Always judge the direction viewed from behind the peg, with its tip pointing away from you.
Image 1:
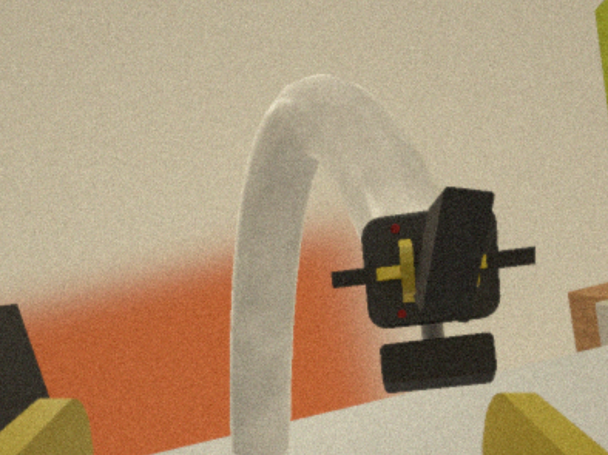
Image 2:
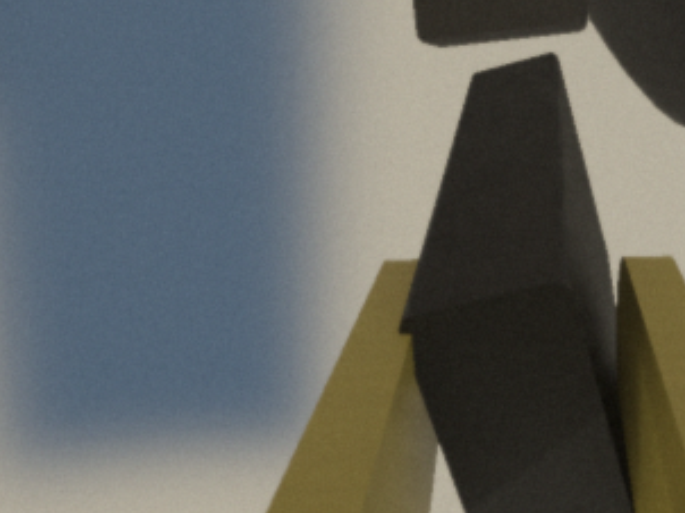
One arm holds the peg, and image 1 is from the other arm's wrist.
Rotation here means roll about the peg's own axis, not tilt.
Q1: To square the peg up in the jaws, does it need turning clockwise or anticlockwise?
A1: Clockwise
